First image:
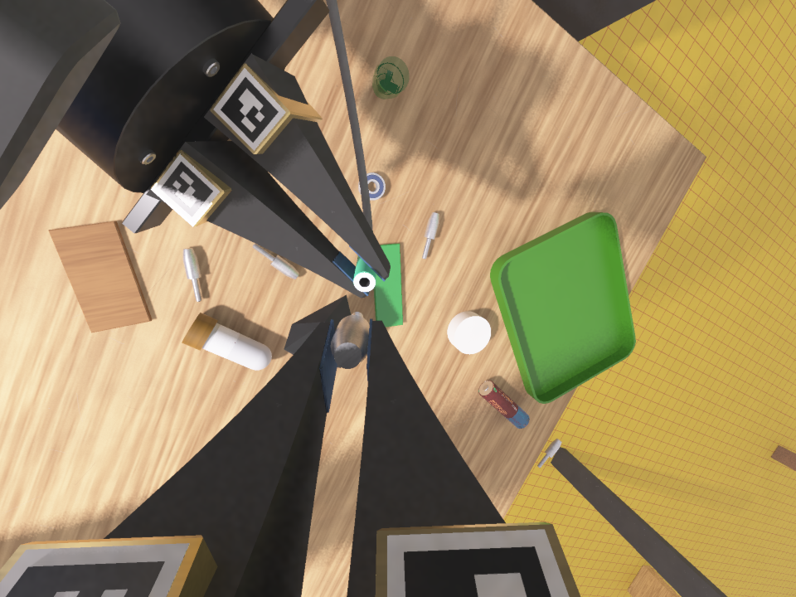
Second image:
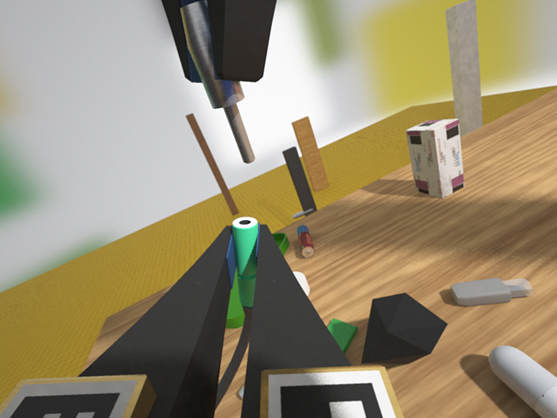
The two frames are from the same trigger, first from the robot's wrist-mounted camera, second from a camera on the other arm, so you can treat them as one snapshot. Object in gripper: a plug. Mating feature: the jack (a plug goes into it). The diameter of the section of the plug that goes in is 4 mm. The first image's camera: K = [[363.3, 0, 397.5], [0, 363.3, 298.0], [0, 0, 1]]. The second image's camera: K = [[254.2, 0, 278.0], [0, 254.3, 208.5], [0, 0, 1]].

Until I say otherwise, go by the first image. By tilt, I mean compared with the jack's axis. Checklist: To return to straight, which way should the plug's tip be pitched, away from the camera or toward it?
The tip should be pitched 19° toward the camera.

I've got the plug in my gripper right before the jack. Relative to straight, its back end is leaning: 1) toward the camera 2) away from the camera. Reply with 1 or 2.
1

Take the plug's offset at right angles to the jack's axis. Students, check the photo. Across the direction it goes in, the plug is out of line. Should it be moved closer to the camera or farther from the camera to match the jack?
Closer

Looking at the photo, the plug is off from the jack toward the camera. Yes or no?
No

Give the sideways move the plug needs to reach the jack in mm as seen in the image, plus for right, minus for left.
+1.0 mm
